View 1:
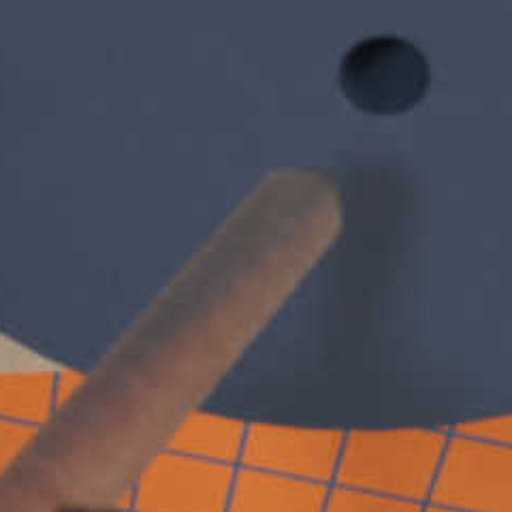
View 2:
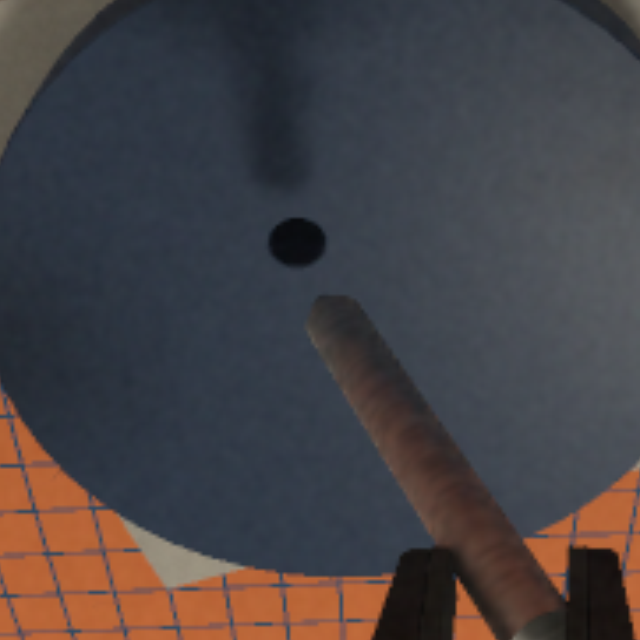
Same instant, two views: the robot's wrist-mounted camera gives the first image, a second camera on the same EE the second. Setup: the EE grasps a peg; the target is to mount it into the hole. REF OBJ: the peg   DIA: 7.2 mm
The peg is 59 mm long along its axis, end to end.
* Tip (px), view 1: (321, 182)
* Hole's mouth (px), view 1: (383, 78)
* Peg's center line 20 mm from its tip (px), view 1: (206, 317)
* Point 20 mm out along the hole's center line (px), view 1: (368, 218)
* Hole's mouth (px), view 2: (297, 243)
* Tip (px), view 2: (323, 303)
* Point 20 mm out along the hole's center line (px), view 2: (290, 327)
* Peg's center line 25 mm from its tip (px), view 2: (398, 419)
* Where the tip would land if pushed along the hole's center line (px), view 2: (326, 239)
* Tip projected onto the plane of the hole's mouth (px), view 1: (336, 75)
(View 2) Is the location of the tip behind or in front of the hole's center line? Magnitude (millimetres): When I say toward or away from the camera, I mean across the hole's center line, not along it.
0.8 mm in front
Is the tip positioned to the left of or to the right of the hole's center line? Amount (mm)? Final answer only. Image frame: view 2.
3.8 mm right
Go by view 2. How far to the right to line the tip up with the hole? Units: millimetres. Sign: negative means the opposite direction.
-3.8
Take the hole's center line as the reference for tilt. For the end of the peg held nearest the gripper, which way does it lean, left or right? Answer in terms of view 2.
right
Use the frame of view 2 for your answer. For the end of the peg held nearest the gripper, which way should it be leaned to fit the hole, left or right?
left
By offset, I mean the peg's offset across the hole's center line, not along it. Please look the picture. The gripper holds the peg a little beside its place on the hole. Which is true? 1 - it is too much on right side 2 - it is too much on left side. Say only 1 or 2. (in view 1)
2
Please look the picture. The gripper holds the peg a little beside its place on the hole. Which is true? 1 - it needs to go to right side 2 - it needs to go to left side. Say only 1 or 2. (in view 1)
1
